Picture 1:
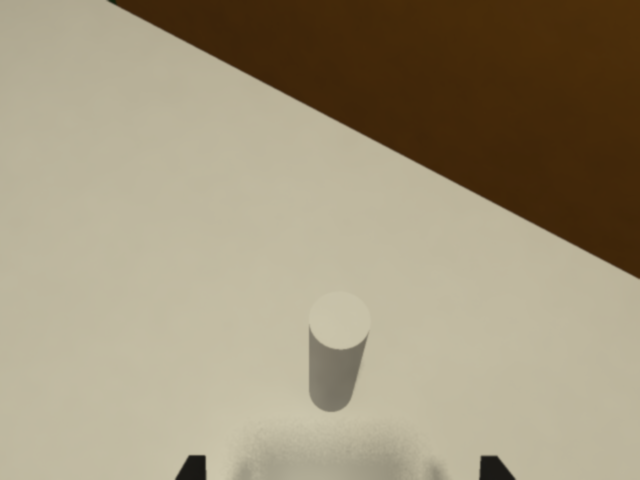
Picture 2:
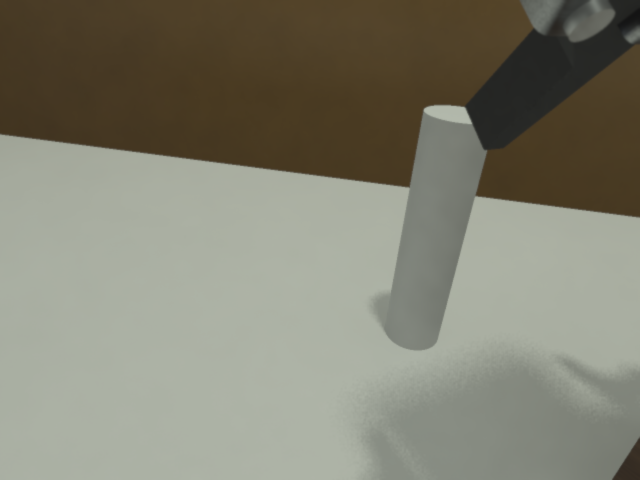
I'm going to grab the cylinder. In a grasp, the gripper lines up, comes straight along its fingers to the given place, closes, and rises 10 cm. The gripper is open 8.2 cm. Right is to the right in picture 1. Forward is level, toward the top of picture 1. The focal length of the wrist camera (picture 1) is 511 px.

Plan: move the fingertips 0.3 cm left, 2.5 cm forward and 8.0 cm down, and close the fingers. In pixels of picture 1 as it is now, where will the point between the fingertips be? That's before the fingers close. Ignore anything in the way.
(324, 435)

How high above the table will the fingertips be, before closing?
3.1 cm

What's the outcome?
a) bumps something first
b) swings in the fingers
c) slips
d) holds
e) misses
e
